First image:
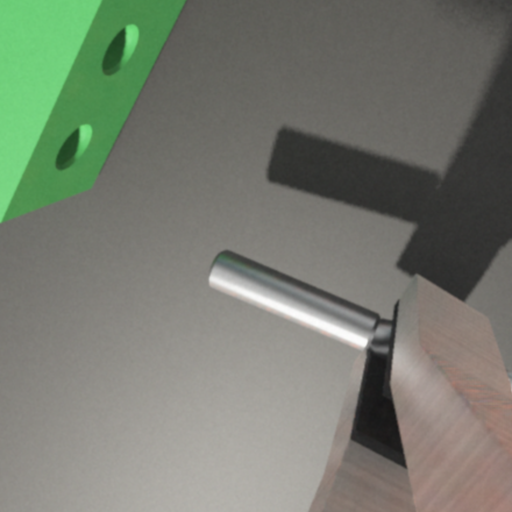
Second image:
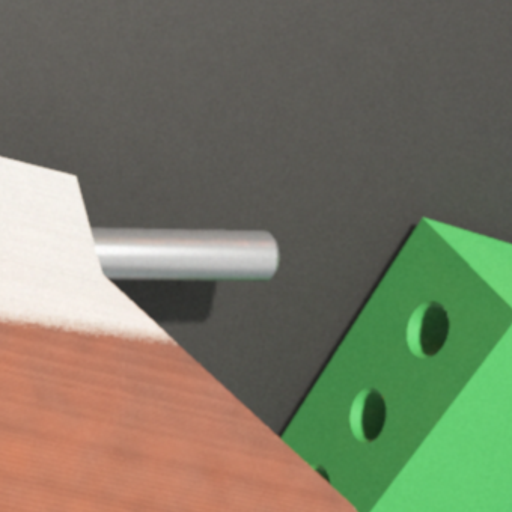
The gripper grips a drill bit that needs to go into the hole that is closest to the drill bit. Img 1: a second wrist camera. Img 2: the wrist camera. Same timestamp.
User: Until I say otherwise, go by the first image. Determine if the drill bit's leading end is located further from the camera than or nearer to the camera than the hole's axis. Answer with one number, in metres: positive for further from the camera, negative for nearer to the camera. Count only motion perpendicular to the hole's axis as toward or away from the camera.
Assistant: 0.0018
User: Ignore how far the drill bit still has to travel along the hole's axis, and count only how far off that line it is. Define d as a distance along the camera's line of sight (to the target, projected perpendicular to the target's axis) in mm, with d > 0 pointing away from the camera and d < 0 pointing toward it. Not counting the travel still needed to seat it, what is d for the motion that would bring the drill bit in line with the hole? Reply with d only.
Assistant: -1.8
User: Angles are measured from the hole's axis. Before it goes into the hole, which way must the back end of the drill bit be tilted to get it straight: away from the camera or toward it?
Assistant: The back end must be tilted 11° away from the camera.
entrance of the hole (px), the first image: (74, 147)
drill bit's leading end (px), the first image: (215, 266)
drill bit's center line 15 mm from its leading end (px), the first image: (299, 302)
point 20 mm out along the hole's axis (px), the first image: (189, 222)
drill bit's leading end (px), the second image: (269, 256)
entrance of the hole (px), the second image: (427, 329)
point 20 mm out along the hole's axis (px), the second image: (301, 293)
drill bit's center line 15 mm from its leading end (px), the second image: (163, 254)
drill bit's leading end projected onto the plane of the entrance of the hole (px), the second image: (443, 306)
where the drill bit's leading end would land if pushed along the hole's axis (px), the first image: (63, 170)
